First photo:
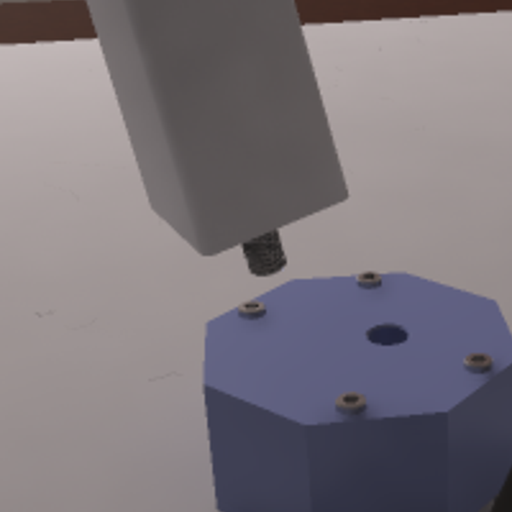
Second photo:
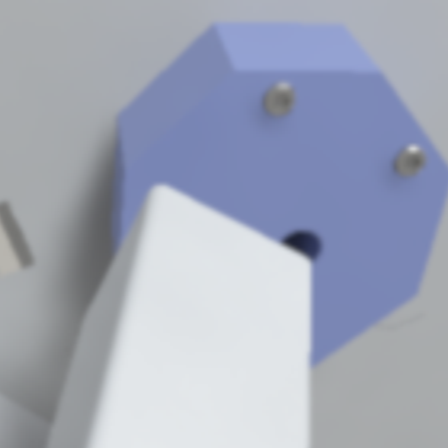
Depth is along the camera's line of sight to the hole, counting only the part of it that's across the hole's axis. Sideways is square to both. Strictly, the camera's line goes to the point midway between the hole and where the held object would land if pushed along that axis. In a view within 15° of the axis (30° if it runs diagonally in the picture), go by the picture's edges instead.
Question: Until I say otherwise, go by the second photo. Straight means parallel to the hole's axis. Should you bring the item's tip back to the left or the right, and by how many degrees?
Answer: The left, 8°

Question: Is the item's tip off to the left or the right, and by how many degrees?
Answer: The right, 8°

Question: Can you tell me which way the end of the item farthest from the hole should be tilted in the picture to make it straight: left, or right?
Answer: Right

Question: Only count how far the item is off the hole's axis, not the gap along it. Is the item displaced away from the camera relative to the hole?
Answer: No

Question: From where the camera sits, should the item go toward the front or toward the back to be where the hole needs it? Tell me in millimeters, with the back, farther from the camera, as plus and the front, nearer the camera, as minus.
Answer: +19.7 mm

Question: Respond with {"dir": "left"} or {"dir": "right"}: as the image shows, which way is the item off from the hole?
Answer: {"dir": "left"}

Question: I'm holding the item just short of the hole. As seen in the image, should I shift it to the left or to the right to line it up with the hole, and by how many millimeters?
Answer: To the right, 19.5 mm

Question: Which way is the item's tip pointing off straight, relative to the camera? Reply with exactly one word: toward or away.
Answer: away
